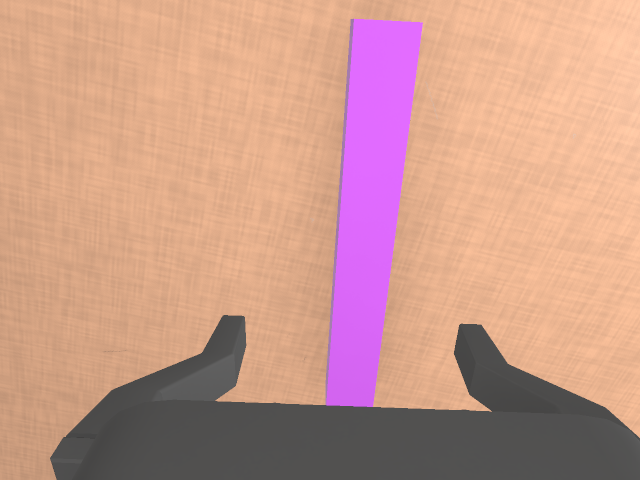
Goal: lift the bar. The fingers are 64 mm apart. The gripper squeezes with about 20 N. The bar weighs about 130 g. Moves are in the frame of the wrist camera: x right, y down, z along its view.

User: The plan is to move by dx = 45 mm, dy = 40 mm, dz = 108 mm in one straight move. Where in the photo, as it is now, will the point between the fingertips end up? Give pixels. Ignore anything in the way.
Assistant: (421, 368)

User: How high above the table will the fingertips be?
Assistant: 22 mm

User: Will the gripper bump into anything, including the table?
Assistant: Yes

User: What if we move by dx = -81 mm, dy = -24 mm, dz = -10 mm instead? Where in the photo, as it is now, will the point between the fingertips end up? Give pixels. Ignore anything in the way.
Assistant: (67, 256)

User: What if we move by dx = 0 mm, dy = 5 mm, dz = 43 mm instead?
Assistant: (344, 326)

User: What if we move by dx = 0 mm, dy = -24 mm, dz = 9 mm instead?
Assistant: (349, 256)

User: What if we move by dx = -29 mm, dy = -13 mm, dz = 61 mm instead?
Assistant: (274, 276)
